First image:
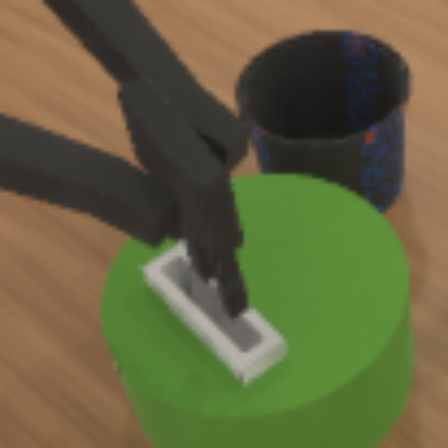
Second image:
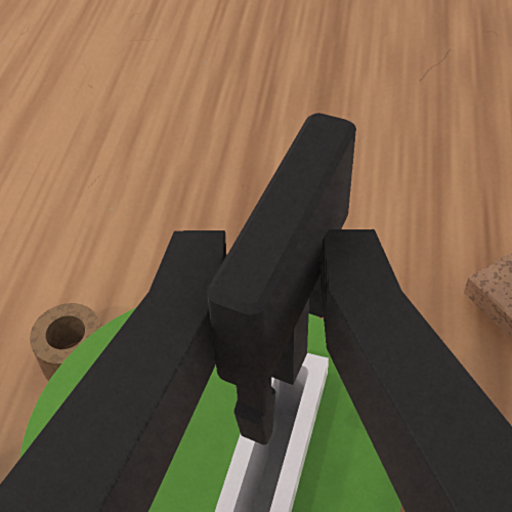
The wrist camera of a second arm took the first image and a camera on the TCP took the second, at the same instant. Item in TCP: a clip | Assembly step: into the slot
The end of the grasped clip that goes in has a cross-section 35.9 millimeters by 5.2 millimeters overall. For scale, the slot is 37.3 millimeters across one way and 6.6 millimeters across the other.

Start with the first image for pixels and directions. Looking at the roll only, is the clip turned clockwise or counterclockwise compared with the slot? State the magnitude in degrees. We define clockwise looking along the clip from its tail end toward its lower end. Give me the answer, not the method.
Clockwise, 7°

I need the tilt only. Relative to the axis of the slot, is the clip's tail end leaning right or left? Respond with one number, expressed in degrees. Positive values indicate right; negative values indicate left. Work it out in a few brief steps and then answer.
Lower end at [207, 270]
30 mm back along its center line: [183, 182]
If it were straight, that would be at [183, 182]
The difference has a component of 0.0 px left
At about 4.7 px/mm, that's 0.0 / 4.7 = 0.0 mm
Its tail end leans asin(0.0 / 30) = 0° that way
So: 0

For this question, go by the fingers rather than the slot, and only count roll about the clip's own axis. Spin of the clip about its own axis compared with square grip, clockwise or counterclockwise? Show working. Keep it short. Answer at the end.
Across its lower end, its midline runs from [198, 275] to [217, 265]
Square in the fingers, that would run from [201, 278] to [214, 263]
So it's rolled about 23° clockwise
So: Clockwise

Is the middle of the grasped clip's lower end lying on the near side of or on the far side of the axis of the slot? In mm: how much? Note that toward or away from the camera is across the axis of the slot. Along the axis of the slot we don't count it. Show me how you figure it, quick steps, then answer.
The first image: lower end at [207, 270], slot at [210, 302]
The second image: lower end at [287, 365], slot at [271, 442]
Let g be the gap along the axis, d the offset away from the first image's camera, and s the offset to the right in the first image
s ≈ 1.3 mm
In the first image it looks 7.3 mm out along the axis: 0.64 g + 0.77 d = 7.3
In the second image it looks 13.6 mm out along the axis: 0.43 g - 0.69 d + 0.58 s = 13.6
Solving: g = 19.3 mm, d = -6.6 mm
So: Near side, 6.6 mm

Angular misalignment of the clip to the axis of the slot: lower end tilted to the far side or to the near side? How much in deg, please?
0°
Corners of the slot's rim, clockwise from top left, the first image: [159, 268], [180, 254], [265, 338], [244, 354]
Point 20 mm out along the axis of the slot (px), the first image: [196, 250]
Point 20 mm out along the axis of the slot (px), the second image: [270, 393]
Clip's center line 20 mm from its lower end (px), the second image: [287, 304]
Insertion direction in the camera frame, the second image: [0.06, 0.67, 0.74]
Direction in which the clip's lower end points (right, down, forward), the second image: [0.06, 0.67, 0.74]
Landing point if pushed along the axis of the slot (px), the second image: [286, 414]
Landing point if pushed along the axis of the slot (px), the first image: [221, 320]

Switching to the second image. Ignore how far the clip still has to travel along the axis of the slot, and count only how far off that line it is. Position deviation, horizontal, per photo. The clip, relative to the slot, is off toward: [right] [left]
Right
